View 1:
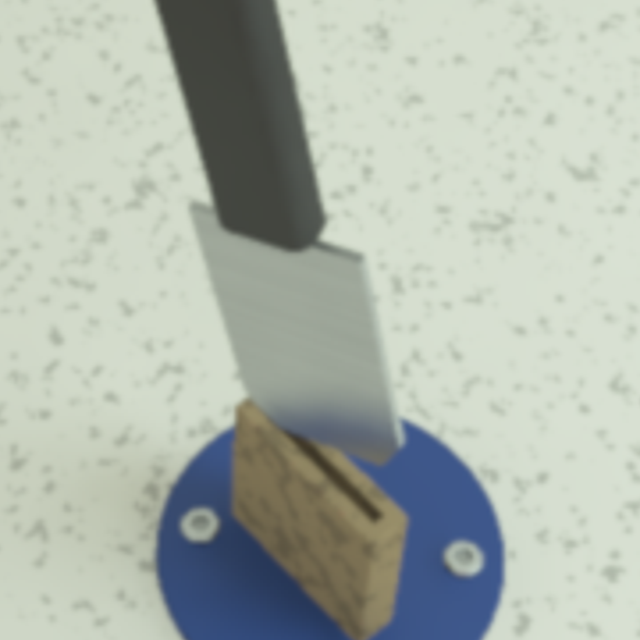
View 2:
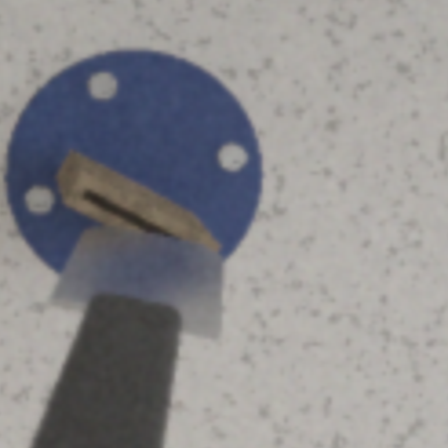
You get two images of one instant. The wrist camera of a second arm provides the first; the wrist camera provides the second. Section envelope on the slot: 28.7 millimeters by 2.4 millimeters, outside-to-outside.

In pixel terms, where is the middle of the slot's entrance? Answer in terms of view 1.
[319, 460]
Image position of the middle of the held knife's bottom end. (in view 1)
[330, 444]
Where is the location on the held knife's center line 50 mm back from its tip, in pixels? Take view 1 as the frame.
[277, 241]
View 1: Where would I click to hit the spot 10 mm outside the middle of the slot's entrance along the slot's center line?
[322, 426]
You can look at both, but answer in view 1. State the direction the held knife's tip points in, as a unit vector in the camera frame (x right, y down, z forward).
[0.16, 0.69, 0.71]
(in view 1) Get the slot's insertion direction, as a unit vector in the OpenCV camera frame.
[-0.04, 0.67, 0.74]
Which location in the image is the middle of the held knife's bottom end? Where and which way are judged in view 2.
[156, 236]
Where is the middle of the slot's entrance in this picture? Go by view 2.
[143, 224]
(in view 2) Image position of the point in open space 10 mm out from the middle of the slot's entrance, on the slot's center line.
[149, 234]
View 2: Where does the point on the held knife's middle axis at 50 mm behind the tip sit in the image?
[135, 313]
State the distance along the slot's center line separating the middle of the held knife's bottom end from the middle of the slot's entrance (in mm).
7.1 mm
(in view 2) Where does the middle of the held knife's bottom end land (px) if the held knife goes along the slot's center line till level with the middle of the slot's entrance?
[152, 229]
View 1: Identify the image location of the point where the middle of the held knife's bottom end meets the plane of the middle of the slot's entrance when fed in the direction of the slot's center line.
[328, 468]
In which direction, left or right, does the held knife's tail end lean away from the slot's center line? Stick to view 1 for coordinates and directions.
left
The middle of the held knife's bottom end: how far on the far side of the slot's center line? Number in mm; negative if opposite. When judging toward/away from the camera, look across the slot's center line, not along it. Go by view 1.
-1.5
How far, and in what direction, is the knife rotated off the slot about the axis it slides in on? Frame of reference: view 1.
19.6 degrees counterclockwise
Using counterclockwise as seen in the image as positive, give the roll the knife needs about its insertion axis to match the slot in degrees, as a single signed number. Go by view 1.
-19.6
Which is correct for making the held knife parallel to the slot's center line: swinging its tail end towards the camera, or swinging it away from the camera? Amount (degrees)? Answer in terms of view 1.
towards, 0.8 degrees
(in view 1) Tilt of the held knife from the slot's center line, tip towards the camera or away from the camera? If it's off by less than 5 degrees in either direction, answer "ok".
ok
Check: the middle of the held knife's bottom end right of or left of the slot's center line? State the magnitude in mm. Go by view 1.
right, 1.5 mm
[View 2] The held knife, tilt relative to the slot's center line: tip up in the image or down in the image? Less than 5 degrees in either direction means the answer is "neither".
neither
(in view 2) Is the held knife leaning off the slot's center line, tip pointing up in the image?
yes
